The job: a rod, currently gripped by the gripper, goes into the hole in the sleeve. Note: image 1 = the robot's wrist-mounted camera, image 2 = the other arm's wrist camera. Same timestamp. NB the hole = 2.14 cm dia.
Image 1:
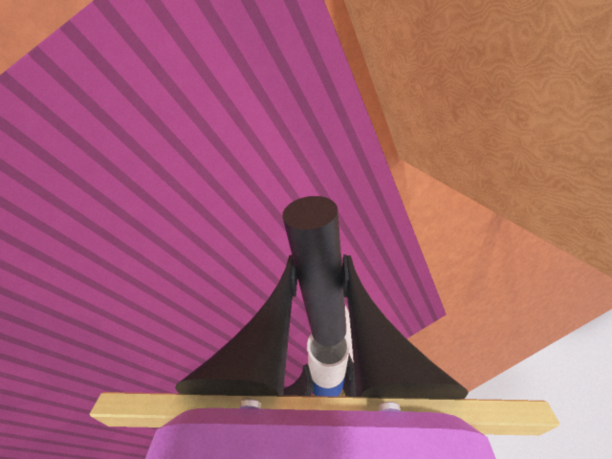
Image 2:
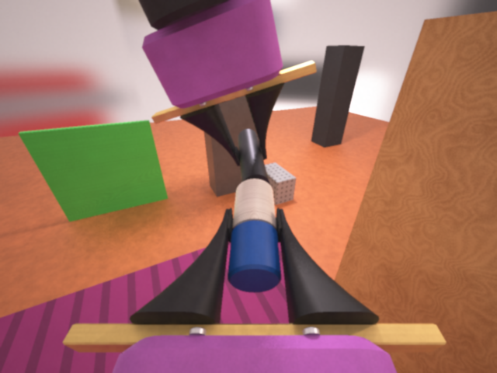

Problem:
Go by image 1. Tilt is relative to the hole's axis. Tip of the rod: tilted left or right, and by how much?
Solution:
Right by 6.1°
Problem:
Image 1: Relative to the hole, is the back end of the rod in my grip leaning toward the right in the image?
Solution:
No
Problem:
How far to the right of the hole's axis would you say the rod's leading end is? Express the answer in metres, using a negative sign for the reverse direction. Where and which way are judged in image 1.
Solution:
-0.0002
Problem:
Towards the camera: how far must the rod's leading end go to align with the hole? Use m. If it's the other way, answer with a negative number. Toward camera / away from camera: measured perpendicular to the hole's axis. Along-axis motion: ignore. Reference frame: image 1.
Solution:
+0.0035
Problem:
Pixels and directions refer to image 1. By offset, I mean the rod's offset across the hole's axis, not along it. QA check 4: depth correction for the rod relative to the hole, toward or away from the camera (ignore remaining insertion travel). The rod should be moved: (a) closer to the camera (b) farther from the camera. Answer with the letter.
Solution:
a
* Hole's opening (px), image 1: (328, 344)
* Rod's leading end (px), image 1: (328, 328)
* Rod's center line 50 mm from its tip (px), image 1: (319, 269)
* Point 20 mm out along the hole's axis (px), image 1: (329, 327)
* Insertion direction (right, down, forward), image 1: [0.01, 0.75, 0.67]
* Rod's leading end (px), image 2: (256, 186)
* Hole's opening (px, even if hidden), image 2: (254, 193)
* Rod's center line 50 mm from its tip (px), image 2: (250, 152)
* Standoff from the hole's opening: 0.0119 m
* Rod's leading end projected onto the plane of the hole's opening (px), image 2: (256, 197)
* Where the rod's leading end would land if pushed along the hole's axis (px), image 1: (328, 339)
